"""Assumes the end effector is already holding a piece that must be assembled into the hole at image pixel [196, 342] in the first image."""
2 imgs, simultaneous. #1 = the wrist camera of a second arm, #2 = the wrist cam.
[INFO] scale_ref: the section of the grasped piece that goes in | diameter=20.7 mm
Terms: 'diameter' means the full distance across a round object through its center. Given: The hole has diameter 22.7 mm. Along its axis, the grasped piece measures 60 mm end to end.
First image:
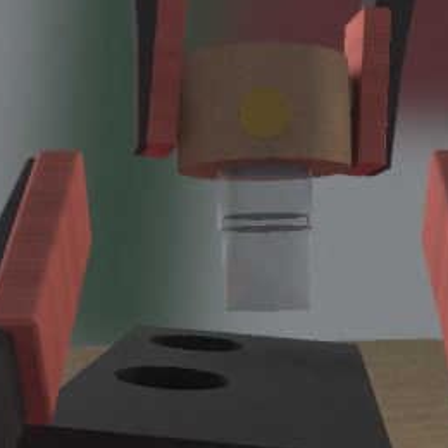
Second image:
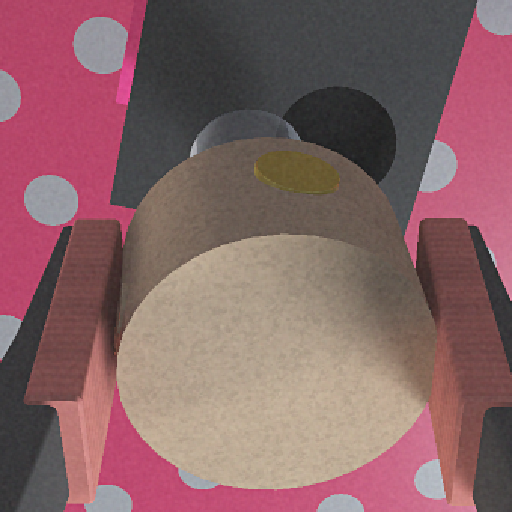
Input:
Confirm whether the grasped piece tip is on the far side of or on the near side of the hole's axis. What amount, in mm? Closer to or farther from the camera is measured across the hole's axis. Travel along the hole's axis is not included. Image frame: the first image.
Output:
2 mm to the far side
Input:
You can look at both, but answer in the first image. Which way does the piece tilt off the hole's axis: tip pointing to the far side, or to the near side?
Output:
Near side
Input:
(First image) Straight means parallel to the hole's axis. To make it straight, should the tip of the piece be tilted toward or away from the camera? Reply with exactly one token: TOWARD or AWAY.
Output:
AWAY
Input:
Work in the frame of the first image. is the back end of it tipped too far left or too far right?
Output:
left
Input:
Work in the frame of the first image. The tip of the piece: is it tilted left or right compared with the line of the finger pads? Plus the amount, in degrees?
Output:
5° right
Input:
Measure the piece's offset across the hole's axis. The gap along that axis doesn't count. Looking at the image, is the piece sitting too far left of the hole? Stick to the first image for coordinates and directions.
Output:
No
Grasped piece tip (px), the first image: (267, 310)
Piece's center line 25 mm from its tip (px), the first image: (265, 206)
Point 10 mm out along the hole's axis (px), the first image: (199, 300)
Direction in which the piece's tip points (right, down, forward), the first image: [0.02, 0.99, -0.13]
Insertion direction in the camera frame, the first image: [-0.08, 1.00, -0.01]
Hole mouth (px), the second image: (335, 145)
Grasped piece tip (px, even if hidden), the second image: (246, 159)
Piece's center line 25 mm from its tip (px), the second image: (257, 232)
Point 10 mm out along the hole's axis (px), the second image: (339, 164)
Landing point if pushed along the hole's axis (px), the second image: (247, 143)
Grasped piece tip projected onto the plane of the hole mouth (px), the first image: (264, 346)
